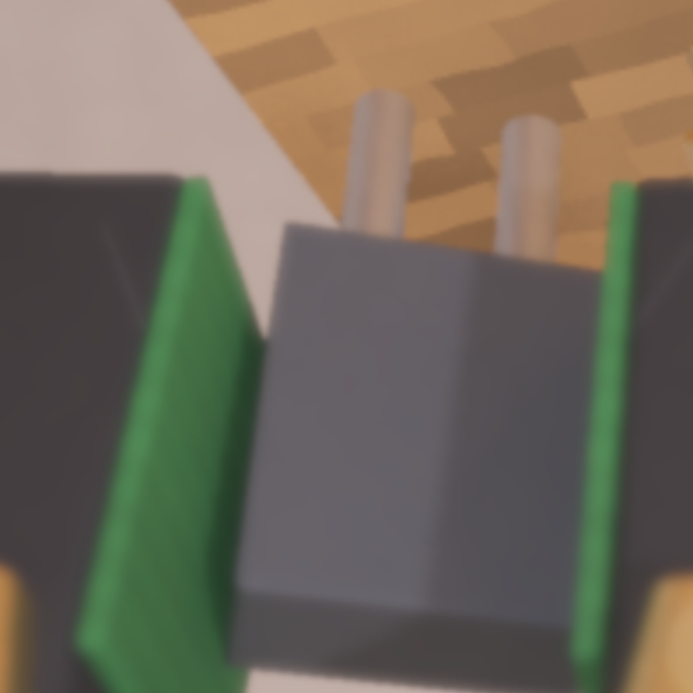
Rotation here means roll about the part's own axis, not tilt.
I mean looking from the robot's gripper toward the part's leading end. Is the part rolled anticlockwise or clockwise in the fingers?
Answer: Clockwise
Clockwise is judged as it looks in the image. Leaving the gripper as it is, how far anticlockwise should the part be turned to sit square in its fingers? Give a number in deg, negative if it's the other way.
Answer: 16.8
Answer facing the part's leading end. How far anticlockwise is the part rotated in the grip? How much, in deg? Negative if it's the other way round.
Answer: 16.8
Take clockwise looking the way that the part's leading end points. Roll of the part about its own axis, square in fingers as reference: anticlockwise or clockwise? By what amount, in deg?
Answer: Clockwise, 16.8°
